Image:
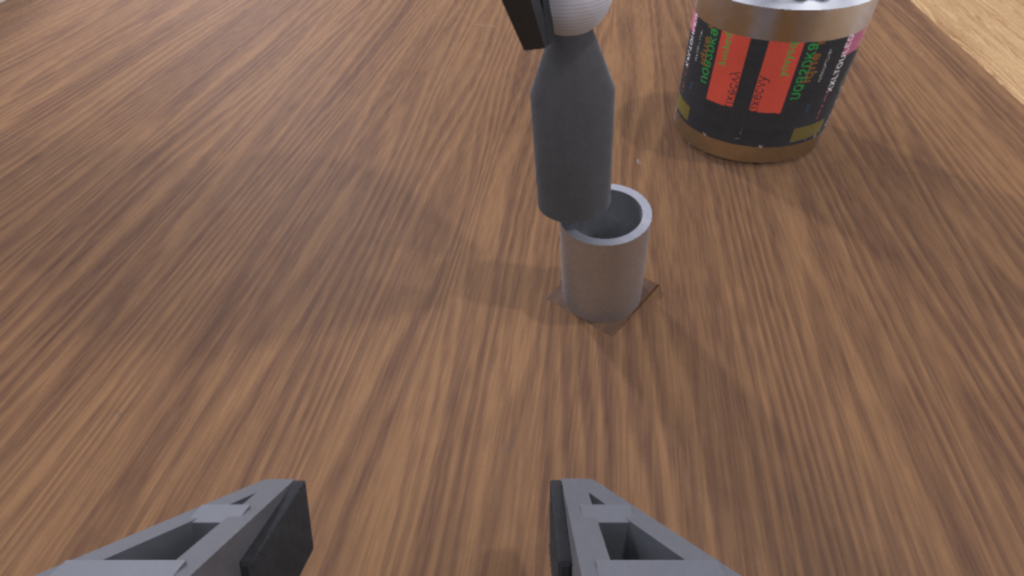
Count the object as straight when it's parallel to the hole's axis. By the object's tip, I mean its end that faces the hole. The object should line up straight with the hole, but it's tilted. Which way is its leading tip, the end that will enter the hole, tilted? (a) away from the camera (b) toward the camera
b

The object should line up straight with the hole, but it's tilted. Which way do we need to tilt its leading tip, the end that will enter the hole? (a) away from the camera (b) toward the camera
a

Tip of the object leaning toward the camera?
Yes

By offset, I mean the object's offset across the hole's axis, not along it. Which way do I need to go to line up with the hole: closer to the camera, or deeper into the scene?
Closer to the camera.

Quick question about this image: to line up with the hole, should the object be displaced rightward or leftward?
It should be displaced rightward.

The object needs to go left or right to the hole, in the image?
Right

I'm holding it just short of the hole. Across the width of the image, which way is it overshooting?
To the left.
